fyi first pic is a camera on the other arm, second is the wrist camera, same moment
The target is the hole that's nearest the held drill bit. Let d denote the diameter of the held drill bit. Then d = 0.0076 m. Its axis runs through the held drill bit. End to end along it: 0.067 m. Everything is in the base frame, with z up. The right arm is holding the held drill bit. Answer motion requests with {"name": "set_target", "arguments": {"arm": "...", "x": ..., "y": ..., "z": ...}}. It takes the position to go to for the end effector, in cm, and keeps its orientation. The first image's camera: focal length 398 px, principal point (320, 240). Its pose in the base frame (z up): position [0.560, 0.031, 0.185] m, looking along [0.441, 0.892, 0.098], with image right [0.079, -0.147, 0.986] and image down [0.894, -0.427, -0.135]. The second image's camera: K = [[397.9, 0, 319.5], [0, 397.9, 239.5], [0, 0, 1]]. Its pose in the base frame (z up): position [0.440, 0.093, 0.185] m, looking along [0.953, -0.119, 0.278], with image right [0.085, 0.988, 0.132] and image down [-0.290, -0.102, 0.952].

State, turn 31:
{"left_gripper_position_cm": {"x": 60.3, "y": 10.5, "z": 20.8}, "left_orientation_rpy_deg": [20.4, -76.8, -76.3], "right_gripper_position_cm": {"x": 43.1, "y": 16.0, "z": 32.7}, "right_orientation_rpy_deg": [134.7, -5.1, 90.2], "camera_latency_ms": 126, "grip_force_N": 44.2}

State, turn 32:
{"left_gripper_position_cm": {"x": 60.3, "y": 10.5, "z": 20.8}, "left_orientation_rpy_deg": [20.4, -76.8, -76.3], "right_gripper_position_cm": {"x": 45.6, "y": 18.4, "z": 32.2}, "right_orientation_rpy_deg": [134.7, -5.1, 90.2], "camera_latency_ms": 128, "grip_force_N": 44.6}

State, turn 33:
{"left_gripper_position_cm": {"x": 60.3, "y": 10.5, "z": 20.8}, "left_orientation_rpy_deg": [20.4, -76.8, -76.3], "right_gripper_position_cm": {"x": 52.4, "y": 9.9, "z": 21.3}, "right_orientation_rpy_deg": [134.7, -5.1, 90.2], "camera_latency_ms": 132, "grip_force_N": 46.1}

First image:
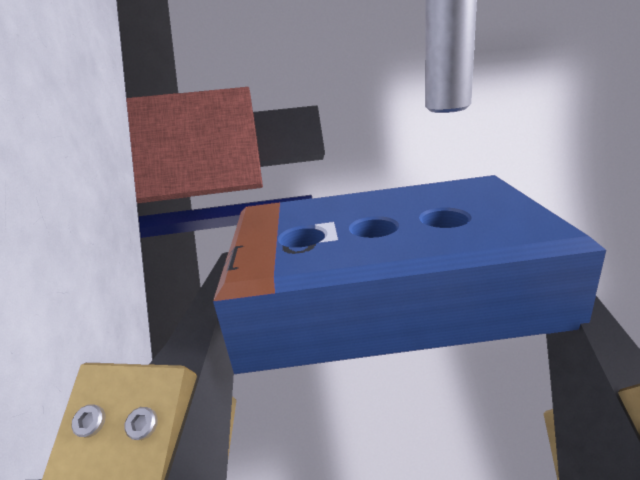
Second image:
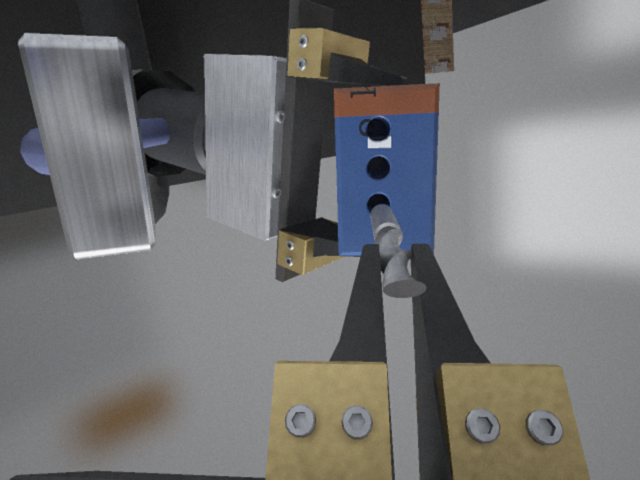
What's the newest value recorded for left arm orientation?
[20.4, -76.8, -76.3]

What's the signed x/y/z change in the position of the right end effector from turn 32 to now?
{"x": 6.8, "y": -8.5, "z": -10.9}

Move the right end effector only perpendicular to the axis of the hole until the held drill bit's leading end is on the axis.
{"name": "set_target", "arguments": {"arm": "right", "x": 52.4, "y": 9.9, "z": 21.3}}
